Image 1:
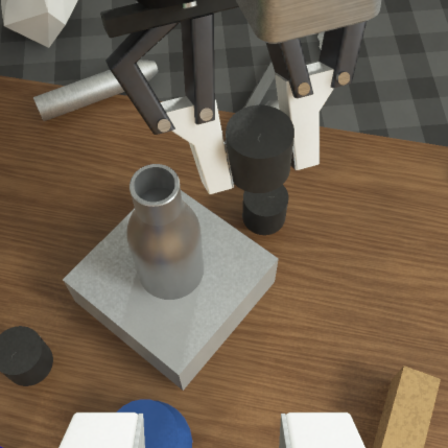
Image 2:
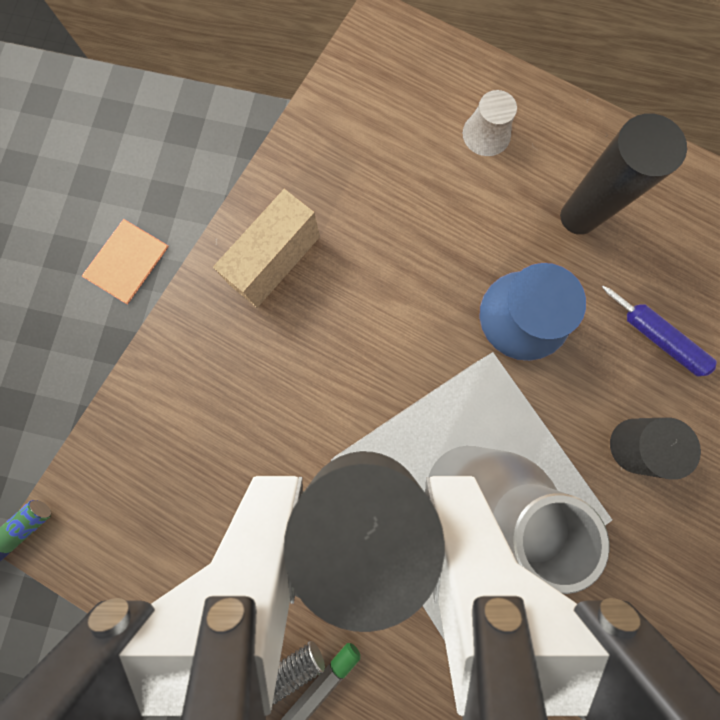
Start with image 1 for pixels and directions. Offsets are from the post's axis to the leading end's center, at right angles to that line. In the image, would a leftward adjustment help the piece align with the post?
Yes
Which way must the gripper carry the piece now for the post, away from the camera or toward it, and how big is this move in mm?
Toward the camera, 4 mm.
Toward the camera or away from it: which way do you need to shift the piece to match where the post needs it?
Toward
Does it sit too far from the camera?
Yes.
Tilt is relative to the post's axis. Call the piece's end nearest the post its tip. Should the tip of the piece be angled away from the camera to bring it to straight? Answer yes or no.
yes
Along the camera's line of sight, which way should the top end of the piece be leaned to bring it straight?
Toward the camera
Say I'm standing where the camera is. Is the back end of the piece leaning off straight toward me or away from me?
Away
